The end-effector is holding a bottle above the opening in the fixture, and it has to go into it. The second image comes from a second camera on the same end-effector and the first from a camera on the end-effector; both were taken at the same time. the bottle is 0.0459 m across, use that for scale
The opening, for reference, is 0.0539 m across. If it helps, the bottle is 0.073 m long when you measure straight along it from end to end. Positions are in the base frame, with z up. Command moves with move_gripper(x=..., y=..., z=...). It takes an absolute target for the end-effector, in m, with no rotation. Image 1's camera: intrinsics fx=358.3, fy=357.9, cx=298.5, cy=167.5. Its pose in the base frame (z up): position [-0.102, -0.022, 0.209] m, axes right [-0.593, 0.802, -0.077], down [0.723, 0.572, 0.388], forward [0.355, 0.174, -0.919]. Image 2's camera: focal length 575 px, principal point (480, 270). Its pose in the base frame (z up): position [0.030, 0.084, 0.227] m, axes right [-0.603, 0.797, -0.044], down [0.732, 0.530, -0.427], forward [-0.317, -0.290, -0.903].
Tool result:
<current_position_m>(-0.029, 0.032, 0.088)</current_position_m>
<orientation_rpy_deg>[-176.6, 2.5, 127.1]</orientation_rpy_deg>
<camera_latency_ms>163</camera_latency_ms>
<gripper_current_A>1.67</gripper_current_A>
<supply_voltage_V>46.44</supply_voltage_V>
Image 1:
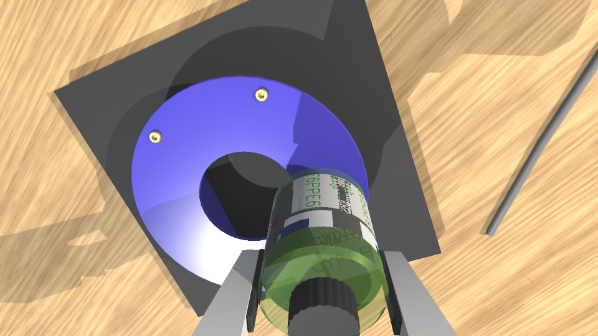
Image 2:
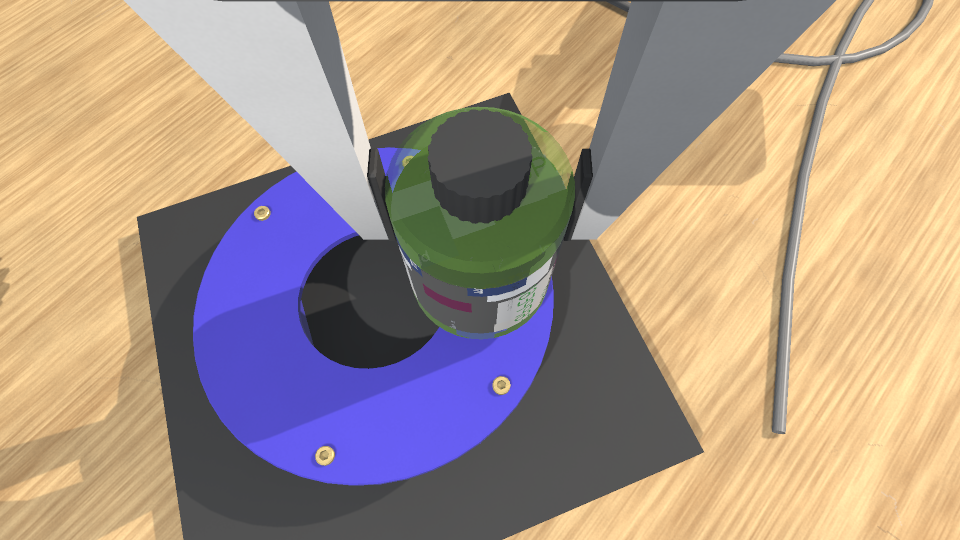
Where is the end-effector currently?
(-0.029, 0.032, 0.088)
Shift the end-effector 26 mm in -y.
move_gripper(x=-0.029, y=0.006, z=0.088)
